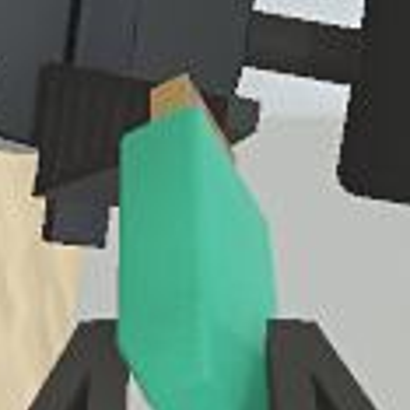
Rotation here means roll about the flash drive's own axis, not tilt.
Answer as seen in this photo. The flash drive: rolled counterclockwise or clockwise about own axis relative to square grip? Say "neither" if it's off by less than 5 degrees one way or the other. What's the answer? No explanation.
Counterclockwise

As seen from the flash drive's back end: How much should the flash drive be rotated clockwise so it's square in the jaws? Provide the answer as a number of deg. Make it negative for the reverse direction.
29.2
